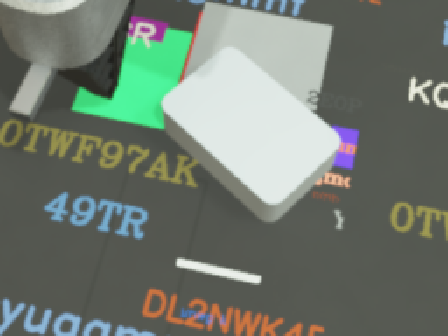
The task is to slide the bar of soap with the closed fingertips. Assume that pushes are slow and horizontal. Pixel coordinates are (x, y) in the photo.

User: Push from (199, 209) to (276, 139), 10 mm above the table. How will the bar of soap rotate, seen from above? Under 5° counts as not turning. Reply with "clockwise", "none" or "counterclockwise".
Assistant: counterclockwise
